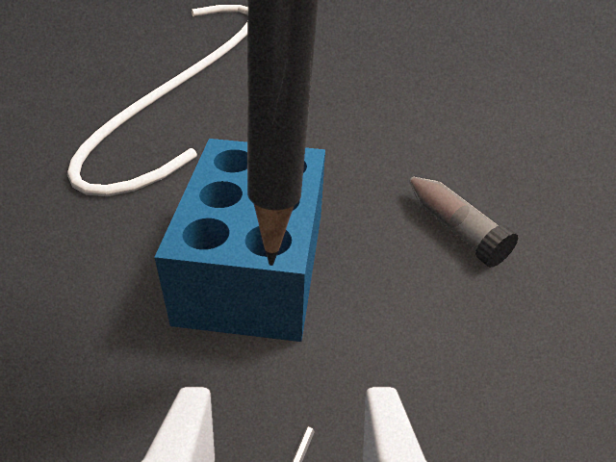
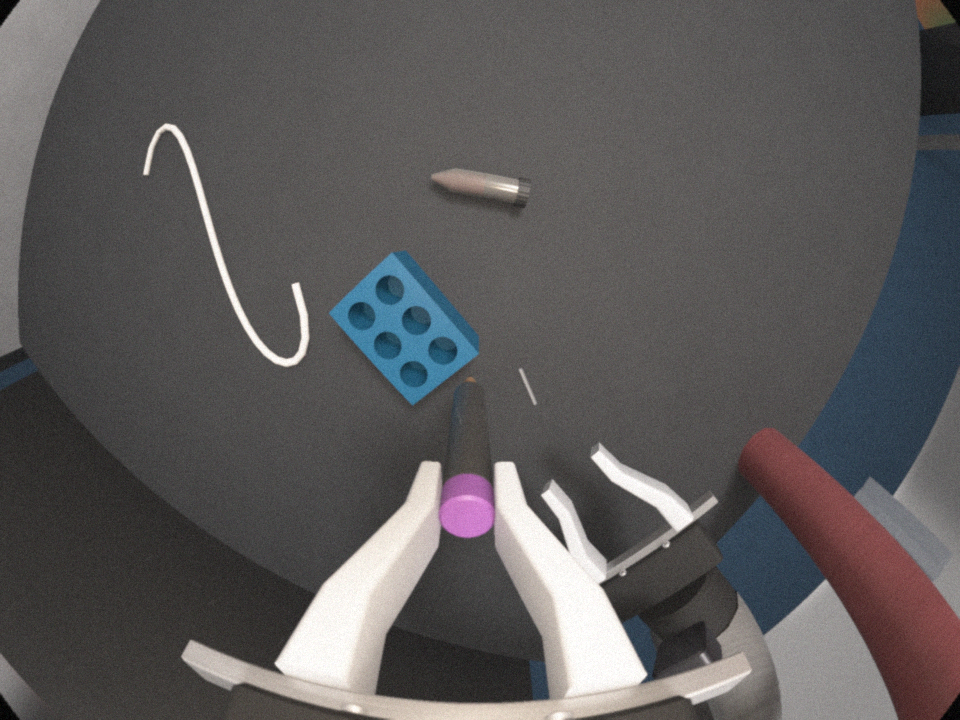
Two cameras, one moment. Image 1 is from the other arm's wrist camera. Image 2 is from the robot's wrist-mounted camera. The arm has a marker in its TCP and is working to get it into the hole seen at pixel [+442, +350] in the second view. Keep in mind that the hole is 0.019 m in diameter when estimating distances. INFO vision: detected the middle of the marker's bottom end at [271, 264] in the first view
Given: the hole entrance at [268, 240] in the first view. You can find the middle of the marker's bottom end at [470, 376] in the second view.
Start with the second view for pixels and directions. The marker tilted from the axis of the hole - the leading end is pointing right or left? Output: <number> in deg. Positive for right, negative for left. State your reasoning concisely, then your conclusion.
Leading end at [470, 376]
50 mm back along its center line: [469, 409]
If it were straight, that would be at [467, 413]
The difference has a component of 0.9 px right
At about 2.0 px/mm, that's 0.9 / 2.0 = 0.4 mm
Its tail end leans asin(0.4 / 50) = 0° that way
Answer: 0
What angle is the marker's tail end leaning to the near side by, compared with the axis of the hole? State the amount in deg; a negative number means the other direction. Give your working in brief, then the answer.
Leading end at [470, 376]
50 mm back along its center line: [469, 409]
If it were straight, that would be at [467, 413]
The difference has a component of 3.9 px to the near side
At about 1.78 px/mm, that's 3.9 / 1.78 = 2.2 mm
Its tail end leans asin(2.2 / 50) = 3° that way, so its leading end points to the far side
Answer: 3
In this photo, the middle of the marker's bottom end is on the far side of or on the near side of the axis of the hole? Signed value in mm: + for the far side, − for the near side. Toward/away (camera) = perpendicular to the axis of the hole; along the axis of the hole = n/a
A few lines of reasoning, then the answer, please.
The second view: leading end at [470, 376], hole at [442, 350]
The first view: leading end at [271, 264], hole at [268, 240]
Let g be the gap along the axis, d the offset away from the second view's camera, and s the offset to the right in the second view
s ≈ 20.2 mm
In the second view it looks 10.1 mm out along the axis: 0.31 g + 0.94 d - 0.13 s = 10.1
In the first view it looks -8.7 mm out along the axis: 0.72 g - 0.34 d - 0.6 s = -8.7
Solving: g = 9.6 mm, d = 10.4 mm
Answer: 10.4
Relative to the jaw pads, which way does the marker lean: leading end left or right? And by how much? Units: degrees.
1 degree left
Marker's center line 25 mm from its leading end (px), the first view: [273, 211]
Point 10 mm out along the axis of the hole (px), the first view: [268, 221]
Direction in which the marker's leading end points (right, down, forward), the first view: [-0.08, 0.74, 0.67]
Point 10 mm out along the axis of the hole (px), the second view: [441, 355]
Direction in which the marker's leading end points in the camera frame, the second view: [-0.02, -0.28, 0.96]
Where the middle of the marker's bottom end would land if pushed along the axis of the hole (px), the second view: [470, 371]
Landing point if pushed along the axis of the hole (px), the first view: [271, 281]
